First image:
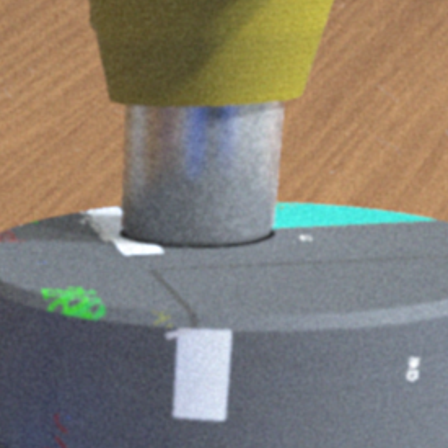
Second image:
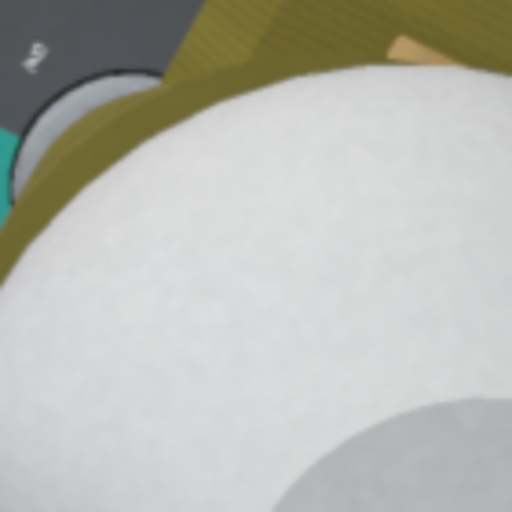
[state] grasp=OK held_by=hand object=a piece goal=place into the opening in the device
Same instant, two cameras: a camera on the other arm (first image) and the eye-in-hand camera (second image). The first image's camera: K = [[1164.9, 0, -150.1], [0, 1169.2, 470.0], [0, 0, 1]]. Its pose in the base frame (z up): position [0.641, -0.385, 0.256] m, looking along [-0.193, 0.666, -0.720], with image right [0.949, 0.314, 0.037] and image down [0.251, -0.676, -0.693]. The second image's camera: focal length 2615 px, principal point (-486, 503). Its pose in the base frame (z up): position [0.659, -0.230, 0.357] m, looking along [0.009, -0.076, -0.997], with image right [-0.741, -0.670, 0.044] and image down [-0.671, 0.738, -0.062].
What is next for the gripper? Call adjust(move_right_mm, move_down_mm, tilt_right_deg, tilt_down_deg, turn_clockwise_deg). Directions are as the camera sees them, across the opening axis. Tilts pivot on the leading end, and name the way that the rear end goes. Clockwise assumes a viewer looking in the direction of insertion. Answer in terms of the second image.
adjust(0.0, 0.0, 0, 0, 0)
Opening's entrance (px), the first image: (195, 232)
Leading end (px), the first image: (195, 230)
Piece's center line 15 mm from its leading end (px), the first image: (205, 66)
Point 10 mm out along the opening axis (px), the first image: (202, 124)
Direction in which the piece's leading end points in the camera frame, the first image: [0.05, 0.92, 0.38]
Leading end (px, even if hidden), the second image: (122, 182)
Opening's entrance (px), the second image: (122, 181)
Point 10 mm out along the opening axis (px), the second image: (151, 218)
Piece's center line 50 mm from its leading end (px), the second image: (315, 427)
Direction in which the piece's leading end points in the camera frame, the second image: [0.04, -0.34, 0.94]
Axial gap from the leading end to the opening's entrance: 0.2 mm
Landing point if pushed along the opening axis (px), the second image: (122, 181)
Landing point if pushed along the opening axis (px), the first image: (195, 232)
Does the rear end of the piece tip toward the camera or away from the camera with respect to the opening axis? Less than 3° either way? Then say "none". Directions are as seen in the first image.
none
